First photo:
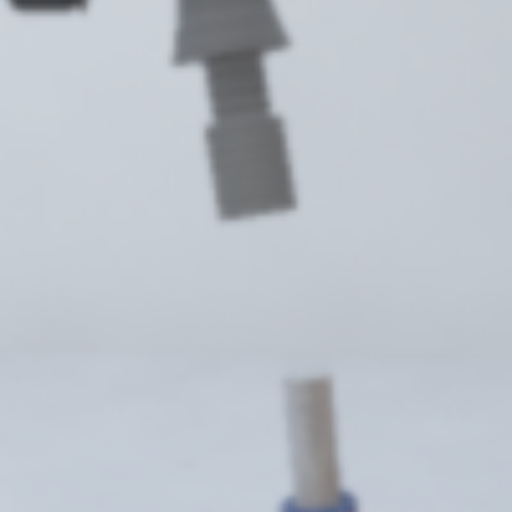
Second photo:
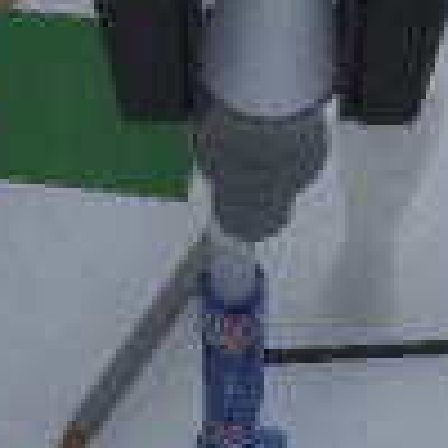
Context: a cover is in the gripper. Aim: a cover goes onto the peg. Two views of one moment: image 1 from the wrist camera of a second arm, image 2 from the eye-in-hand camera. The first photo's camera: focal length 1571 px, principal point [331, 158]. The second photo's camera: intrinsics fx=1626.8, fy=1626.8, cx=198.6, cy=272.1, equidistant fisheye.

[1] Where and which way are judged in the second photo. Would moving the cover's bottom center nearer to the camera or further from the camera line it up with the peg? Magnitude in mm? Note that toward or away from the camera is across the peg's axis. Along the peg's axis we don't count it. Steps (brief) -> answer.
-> The second photo: bottom at [251, 202], peg at [232, 227]
The first photo: bottom at [258, 215], peg at [306, 373]
Let g be the gap along the axis, d the offset away from the second photo's camera, and s the offset to the right in the second photo
s ≈ 3.0 mm
In the second photo it looks 3.6 mm out along the axis: 0.48 g + 0.88 d - 0.01 s = 3.6
In the first photo it looks 24.9 mm out along the axis: 0.96 g - 0.26 d - 0.07 s = 24.9
Solving: g = 23.8 mm, d = -8.8 mm
Final answer: 8.8 mm further
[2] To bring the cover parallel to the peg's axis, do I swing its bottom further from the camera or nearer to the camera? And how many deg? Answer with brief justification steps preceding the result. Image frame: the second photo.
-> Bottom at [251, 202]
50 mm back along its center line: [267, 58]
If it were straight, that would be at [254, 1]
The difference has a component of 54.0 px nearer to the camera
At about 6.73 px/mm, that's 54.0 / 6.73 = 8.0 mm
Its top leans asin(8.0 / 50) = 9° that way, so its bottom points further from the camera
Final answer: 9° nearer
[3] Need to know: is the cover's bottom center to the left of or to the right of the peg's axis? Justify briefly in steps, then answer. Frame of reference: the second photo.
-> Bottom at [251, 202], peg at [232, 227]
Gap along the axis ≈ 23.7 mm
Pushed straight on, it lands at [250, 275]
Its miss has a component of 18.6 px to the right
Scale that way ≈ 6.17 px/mm
Offset = 18.6 / 6.17 = 3.0 mm
Final answer: right
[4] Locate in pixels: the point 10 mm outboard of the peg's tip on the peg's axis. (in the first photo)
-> [300, 309]
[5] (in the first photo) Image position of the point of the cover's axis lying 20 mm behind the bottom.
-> [237, 87]
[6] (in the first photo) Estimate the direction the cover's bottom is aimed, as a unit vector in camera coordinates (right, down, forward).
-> [0.16, 0.99, 0.00]
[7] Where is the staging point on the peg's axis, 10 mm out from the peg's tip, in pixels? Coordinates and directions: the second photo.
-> [231, 197]
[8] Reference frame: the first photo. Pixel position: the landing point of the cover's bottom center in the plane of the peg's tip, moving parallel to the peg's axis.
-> [272, 362]
